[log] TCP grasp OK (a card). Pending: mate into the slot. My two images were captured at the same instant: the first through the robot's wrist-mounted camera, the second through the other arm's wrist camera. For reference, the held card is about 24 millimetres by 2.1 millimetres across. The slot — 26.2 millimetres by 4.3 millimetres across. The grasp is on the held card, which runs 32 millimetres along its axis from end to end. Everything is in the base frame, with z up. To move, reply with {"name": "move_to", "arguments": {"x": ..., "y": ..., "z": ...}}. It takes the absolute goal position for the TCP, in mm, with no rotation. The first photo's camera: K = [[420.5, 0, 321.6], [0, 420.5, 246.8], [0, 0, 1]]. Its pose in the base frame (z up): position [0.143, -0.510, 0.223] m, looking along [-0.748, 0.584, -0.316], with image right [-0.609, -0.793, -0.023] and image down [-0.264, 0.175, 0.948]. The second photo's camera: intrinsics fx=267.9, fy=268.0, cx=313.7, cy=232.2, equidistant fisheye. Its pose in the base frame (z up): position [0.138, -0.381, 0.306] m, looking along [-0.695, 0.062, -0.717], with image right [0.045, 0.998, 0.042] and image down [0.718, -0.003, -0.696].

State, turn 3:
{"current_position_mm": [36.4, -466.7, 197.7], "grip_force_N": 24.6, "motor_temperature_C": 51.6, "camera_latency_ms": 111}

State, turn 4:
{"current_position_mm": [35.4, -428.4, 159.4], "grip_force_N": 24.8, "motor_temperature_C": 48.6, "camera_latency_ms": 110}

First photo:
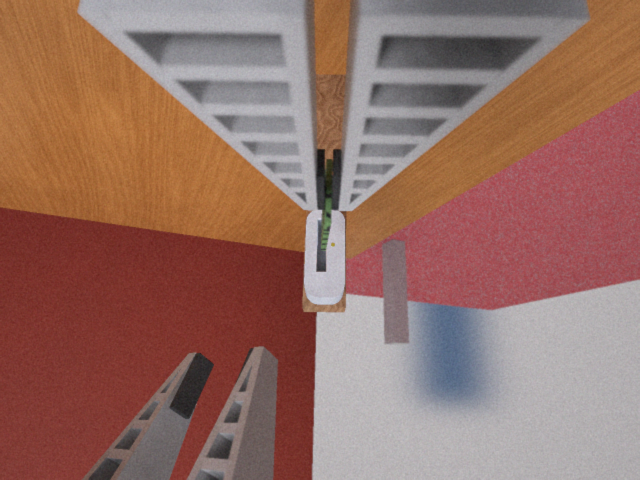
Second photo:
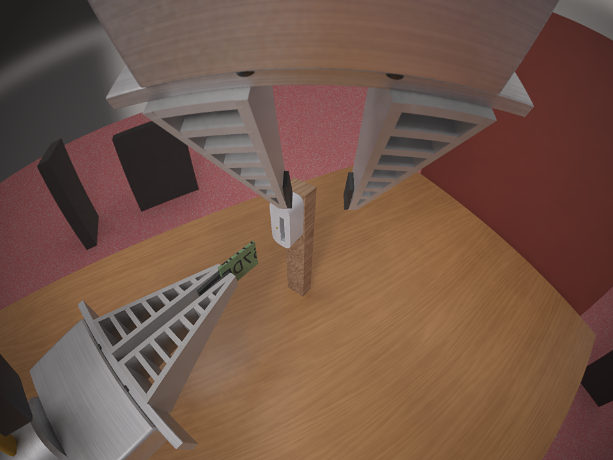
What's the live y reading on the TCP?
-428.4
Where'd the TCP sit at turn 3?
[36.4, -466.7, 197.7]
